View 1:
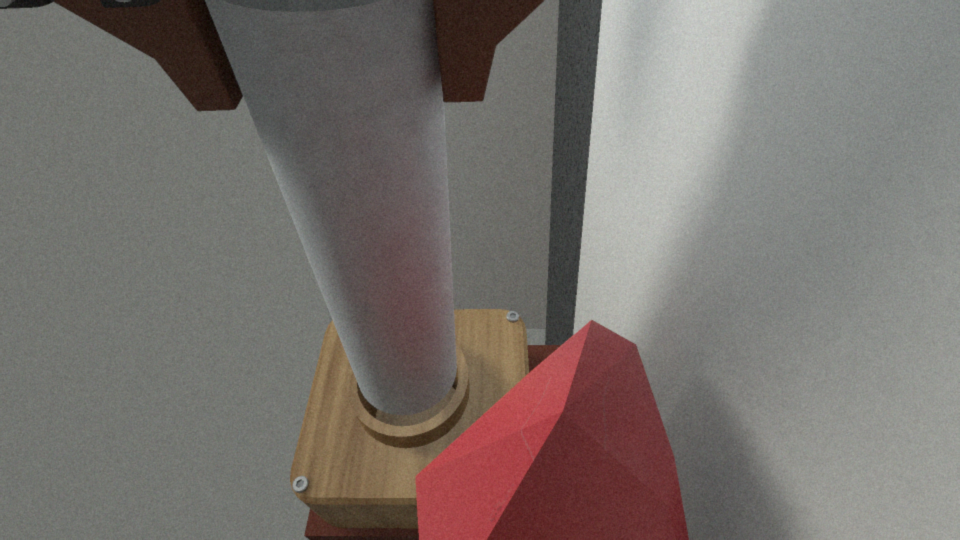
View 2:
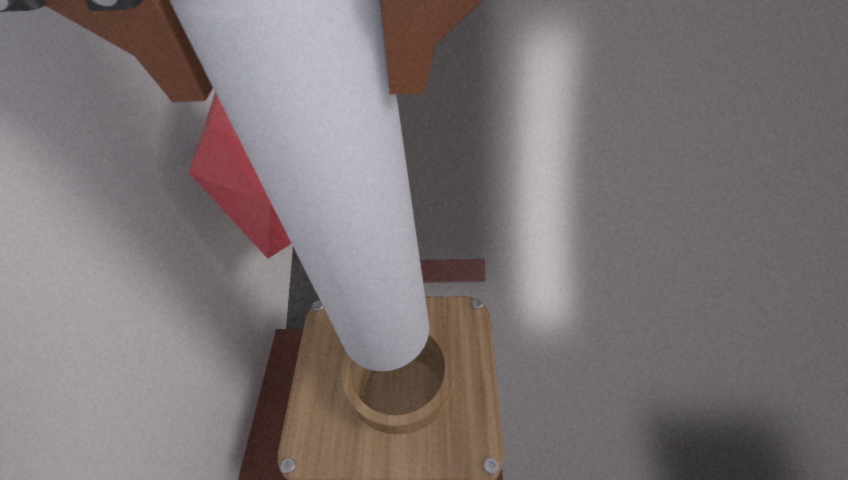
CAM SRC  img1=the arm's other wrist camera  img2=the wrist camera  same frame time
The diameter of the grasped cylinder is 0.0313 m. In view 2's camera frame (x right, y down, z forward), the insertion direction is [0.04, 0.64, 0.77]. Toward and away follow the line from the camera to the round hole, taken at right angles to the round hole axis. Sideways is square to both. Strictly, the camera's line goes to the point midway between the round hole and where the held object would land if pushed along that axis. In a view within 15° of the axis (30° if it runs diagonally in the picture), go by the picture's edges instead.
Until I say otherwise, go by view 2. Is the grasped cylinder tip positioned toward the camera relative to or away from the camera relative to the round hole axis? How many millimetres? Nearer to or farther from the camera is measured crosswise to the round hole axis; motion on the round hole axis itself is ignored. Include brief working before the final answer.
View 2: tip at (386, 331), round hole at (397, 366)
View 1: tip at (408, 370), round hole at (407, 376)
Let g be the gap along the axis, d the offset away from view 2's camera, and s the offset to the right in view 2
s ≈ -1.3 mm
In view 2 it looks 12.9 mm out along the axis: 0.4 g + 0.91 d + 0.01 s = 12.9
In view 1 it looks 1.8 mm out along the axis: 0.48 g - 0.87 d + 0.1 s = 1.8
Solving: g = 16.6 mm, d = 6.9 mm
Final answer: Away, 6.9 mm

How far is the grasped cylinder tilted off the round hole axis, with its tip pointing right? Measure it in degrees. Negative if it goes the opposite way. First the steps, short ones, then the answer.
Tip at (386, 331)
50 mm back along its center line: (359, 244)
If it were straight, that would be at (366, 244)
The difference has a component of 7.1 px left
At about 3.73 px/mm, that's 7.1 / 3.73 = 1.9 mm
Its rear end leans asin(1.9 / 50) = 2° that way, so its tip points right
Final answer: 2
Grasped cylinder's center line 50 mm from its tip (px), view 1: (386, 271)
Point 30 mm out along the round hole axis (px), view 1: (394, 331)
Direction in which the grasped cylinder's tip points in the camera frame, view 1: [-0.01, 0.64, 0.77]
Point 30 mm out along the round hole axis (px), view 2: (389, 329)
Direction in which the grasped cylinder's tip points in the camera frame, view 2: [0.08, 0.63, 0.77]
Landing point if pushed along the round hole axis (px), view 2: (390, 351)
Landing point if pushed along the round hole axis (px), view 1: (414, 393)
